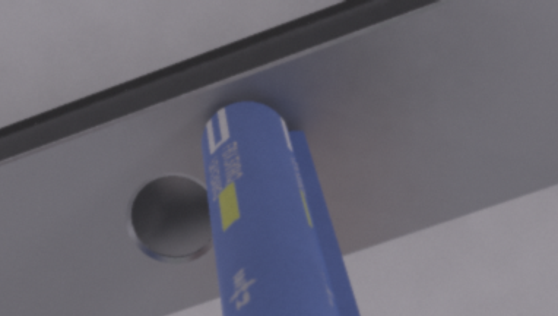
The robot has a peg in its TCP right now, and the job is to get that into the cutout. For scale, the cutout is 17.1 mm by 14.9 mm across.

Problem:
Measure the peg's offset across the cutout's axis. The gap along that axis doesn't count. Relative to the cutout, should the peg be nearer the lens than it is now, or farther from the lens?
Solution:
Farther
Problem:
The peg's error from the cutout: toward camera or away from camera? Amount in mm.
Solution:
Toward camera, 15.7 mm.
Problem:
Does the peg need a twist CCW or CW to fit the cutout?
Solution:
It needs a 20° twist CCW.
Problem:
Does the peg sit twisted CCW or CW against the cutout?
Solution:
It sits twisted 20° CW.
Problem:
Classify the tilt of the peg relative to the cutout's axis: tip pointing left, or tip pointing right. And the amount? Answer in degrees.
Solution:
6° left
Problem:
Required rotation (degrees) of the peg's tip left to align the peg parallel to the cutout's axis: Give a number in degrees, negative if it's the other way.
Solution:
-6
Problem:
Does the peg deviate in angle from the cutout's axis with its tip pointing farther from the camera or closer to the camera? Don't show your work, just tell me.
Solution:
closer
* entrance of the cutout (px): (173, 219)
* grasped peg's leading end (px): (245, 140)
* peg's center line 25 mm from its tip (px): (259, 211)
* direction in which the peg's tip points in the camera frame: [-0.09, -0.56, 0.83]
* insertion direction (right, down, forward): [0.00, -0.43, 0.90]
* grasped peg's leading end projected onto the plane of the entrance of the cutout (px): (245, 136)
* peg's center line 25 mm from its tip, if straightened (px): (244, 188)
